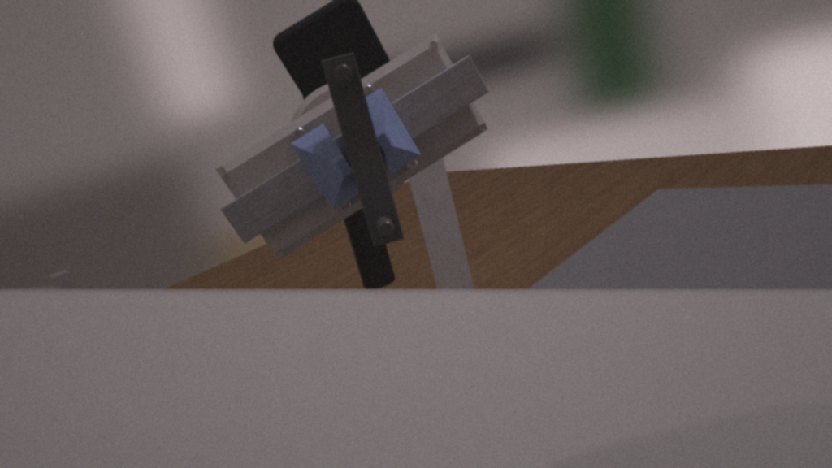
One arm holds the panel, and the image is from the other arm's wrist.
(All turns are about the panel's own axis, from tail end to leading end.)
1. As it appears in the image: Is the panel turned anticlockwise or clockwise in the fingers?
clockwise
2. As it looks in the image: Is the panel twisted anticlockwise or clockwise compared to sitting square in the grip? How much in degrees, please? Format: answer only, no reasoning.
clockwise, 16.4°
